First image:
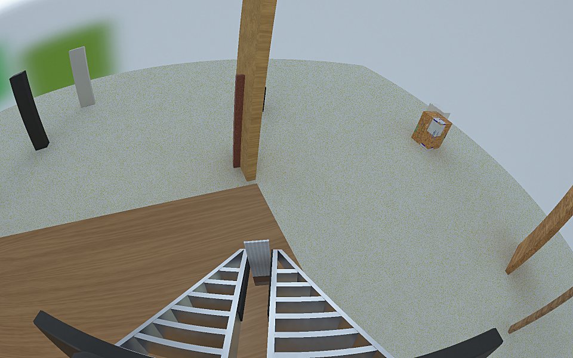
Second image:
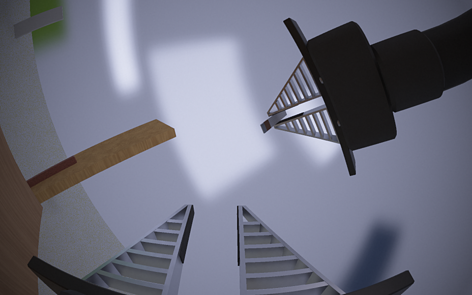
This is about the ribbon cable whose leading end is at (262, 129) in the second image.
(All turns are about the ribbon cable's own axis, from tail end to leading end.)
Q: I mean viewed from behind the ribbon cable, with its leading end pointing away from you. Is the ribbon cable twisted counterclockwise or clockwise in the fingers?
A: Counterclockwise
